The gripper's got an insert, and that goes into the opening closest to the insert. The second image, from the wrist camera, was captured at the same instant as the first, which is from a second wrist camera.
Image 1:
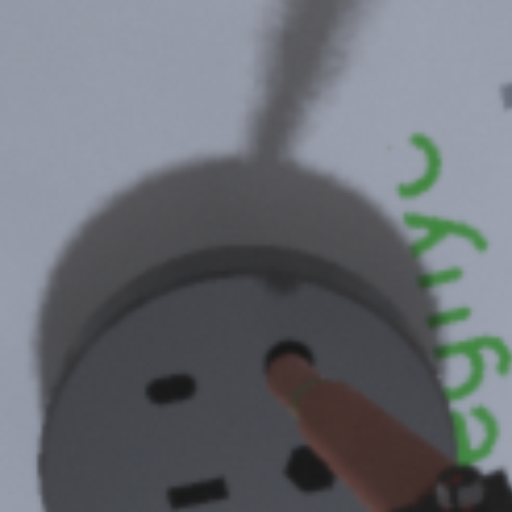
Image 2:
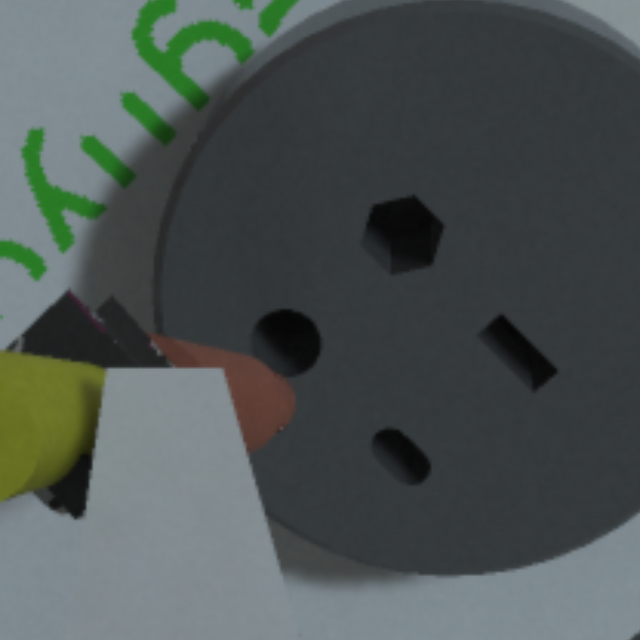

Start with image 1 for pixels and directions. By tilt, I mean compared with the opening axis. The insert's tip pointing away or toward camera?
toward
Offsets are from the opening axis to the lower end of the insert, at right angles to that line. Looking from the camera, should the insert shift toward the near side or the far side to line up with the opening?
Far side
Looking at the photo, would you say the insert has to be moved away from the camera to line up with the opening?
Yes
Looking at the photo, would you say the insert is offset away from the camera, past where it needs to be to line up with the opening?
No
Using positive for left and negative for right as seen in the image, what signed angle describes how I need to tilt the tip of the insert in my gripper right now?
-19°
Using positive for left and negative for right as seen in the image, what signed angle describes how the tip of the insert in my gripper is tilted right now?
19°
